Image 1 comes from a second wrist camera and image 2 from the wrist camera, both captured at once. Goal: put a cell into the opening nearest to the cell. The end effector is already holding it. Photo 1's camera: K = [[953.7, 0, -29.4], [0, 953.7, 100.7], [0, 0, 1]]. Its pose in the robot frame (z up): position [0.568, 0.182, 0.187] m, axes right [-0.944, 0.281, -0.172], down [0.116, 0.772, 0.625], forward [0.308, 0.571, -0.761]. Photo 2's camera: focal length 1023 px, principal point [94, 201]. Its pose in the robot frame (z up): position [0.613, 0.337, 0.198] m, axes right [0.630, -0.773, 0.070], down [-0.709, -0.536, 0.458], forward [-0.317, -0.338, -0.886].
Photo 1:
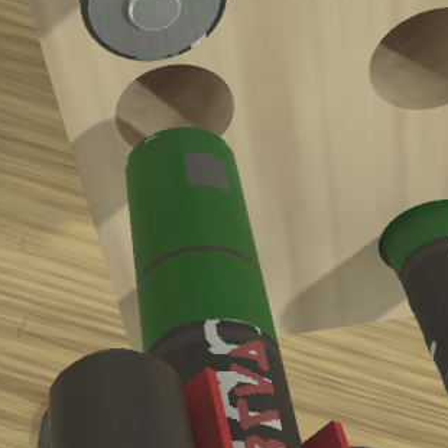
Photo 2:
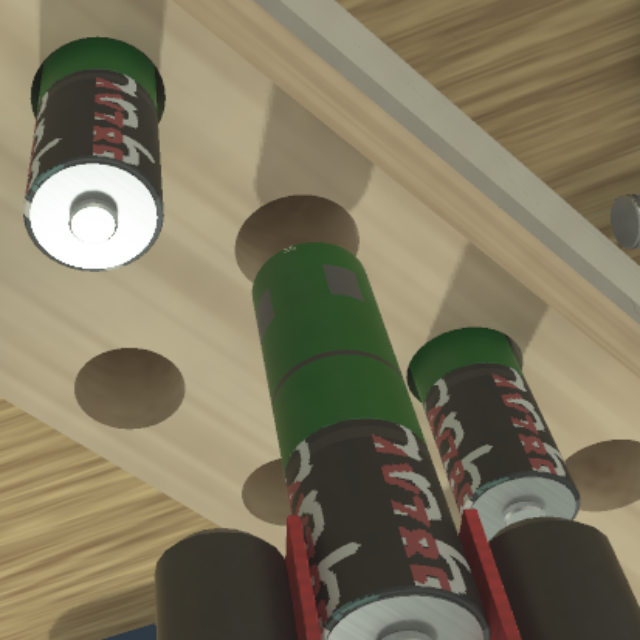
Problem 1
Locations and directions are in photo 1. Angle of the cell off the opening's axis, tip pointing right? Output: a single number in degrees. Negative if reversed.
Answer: 1.8

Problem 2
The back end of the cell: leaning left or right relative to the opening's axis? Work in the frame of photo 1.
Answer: left

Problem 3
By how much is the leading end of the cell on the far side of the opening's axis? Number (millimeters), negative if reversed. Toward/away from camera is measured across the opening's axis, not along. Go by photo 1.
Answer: 1

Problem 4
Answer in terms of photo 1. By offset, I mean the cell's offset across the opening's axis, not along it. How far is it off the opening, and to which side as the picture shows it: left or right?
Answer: 1 mm to the left

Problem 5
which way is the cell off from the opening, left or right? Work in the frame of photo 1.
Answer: left

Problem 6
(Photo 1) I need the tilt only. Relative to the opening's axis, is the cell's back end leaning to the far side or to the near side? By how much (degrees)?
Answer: 1.6° to the far side

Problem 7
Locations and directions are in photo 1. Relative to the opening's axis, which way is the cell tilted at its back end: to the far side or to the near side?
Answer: far side

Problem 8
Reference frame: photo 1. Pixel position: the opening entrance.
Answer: [174, 112]

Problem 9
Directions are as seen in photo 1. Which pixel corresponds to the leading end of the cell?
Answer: [179, 166]

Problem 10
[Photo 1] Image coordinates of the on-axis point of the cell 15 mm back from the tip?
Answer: [193, 251]

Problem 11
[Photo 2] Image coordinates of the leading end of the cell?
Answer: [309, 288]

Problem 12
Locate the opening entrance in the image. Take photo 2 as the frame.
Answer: [296, 246]

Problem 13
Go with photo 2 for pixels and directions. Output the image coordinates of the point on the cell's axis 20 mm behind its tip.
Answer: [338, 398]

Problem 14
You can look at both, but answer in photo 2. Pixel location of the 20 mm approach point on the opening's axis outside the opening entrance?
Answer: [321, 347]

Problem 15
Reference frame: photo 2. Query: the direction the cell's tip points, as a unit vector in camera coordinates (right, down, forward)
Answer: [0.02, -0.52, 0.85]

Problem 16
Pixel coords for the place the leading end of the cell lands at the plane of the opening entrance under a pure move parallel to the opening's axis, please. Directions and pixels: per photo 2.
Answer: [297, 239]

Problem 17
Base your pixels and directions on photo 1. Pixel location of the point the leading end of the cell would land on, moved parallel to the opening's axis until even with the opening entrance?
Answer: [169, 117]
